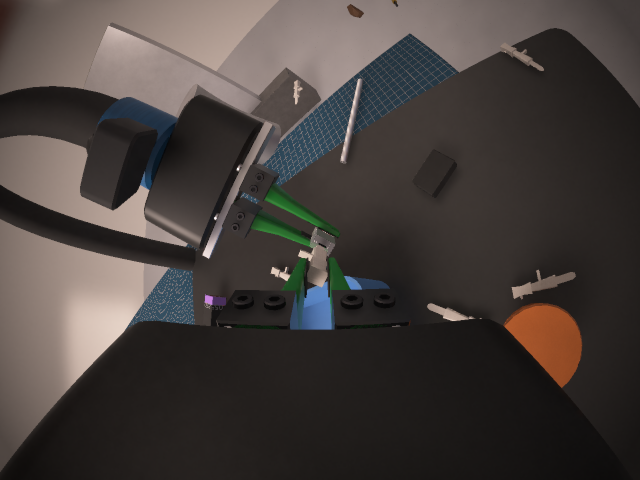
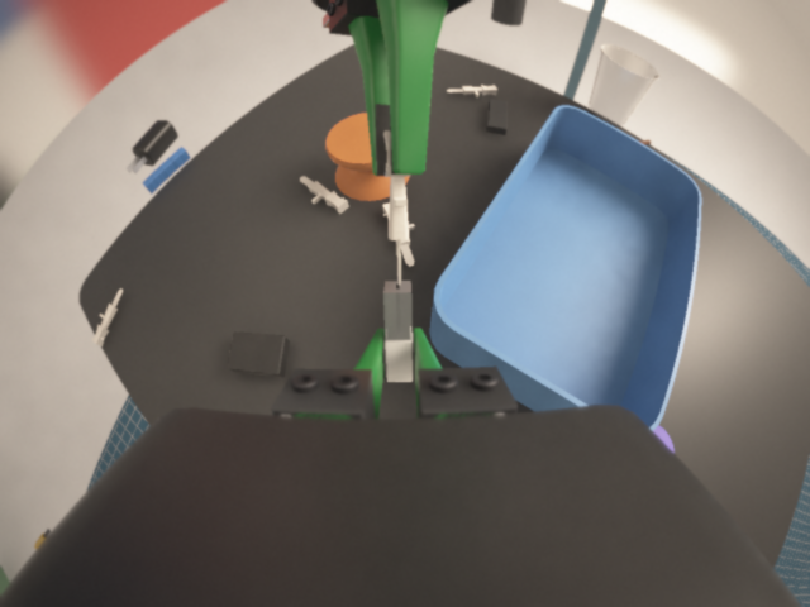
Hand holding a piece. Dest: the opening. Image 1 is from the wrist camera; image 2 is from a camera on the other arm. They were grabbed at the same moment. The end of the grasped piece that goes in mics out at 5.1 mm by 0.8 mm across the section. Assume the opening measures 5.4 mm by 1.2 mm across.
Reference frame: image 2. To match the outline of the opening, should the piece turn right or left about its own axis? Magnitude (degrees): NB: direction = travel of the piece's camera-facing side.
Can't tell exactly from this view: somewhere between 19 degrees left and 9 degrees right. A closer look or another angle would help.
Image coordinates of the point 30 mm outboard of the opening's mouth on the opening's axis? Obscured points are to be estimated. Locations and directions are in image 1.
(322, 262)
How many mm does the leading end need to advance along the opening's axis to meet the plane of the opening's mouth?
0.9 mm
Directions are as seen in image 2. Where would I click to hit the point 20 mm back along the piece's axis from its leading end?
(398, 222)
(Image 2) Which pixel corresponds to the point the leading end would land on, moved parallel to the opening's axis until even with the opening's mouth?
(399, 287)
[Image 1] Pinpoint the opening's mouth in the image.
(322, 245)
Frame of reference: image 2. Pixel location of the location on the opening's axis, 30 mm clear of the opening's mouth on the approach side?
(395, 193)
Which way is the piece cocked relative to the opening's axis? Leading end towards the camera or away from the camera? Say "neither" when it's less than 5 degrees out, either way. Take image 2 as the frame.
neither
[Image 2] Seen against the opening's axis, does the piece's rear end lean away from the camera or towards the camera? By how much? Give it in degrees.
2 degrees towards
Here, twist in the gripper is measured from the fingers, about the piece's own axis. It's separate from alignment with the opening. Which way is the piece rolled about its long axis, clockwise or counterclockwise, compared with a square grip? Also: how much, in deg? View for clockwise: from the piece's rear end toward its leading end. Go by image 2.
Hard to tell from this view: probably between 43 degrees clockwise and 15 degrees clockwise. A closer look or another angle would help.
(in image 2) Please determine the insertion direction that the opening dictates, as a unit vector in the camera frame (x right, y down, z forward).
[0.02, 0.94, 0.34]
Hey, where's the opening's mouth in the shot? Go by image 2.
(397, 286)
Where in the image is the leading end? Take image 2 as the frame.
(399, 284)
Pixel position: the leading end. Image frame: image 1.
(320, 246)
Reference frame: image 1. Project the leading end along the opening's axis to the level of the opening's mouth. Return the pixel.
(320, 245)
